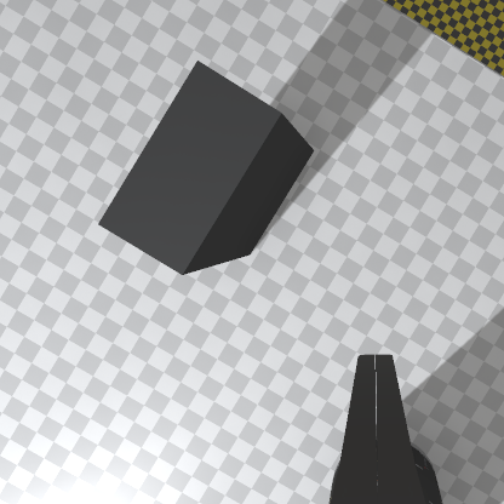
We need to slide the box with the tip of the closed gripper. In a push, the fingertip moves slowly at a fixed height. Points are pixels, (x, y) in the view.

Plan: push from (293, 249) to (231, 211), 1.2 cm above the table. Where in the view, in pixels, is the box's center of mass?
(229, 179)

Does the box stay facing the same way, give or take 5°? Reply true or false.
false
